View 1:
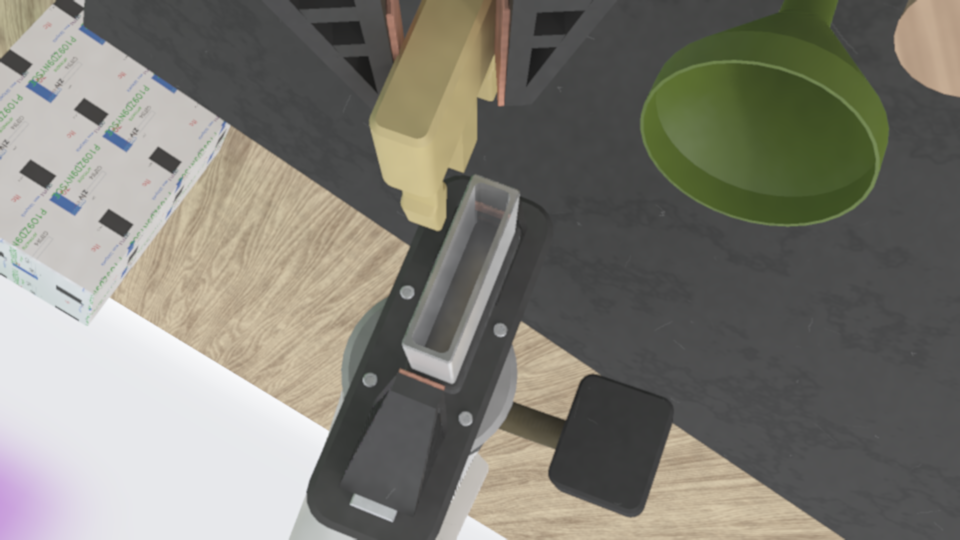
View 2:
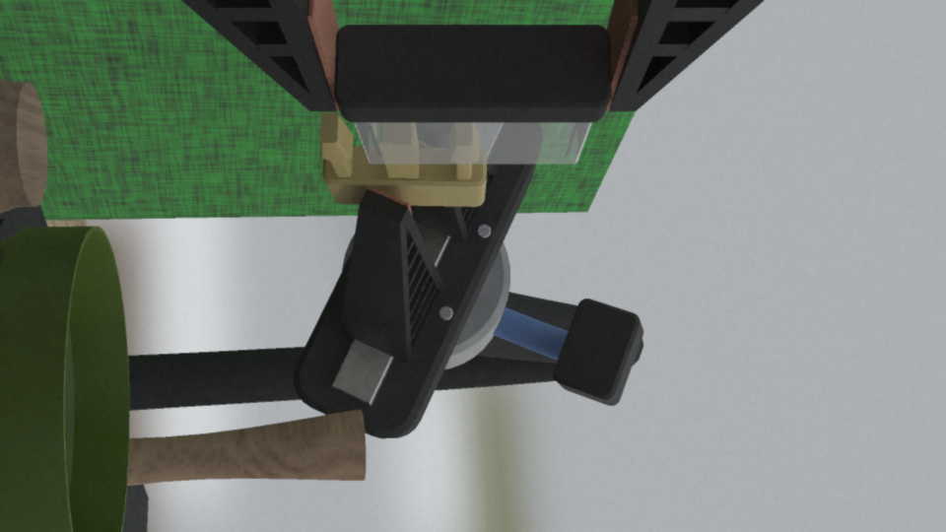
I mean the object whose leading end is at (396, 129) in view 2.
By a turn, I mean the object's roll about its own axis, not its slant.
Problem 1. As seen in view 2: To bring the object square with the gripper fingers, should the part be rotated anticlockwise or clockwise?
Clockwise
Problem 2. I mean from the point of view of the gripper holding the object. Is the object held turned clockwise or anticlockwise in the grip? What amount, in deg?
Clockwise, 23.6°
